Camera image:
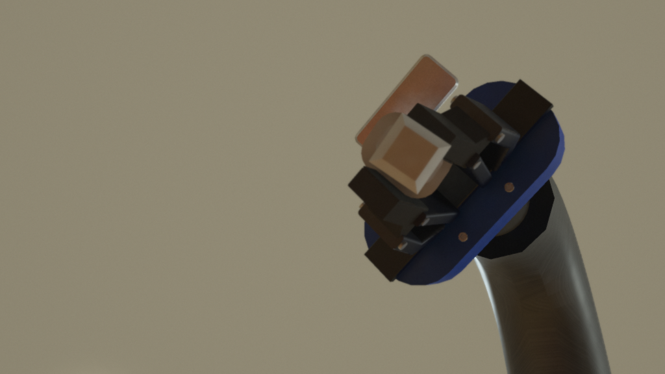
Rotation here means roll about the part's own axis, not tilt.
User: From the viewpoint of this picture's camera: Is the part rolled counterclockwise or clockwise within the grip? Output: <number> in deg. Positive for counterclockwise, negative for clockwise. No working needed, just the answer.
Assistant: 6
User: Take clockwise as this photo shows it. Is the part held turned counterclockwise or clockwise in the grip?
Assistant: Counterclockwise
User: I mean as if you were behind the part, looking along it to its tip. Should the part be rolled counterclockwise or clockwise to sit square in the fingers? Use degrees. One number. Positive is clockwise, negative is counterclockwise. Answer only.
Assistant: -6
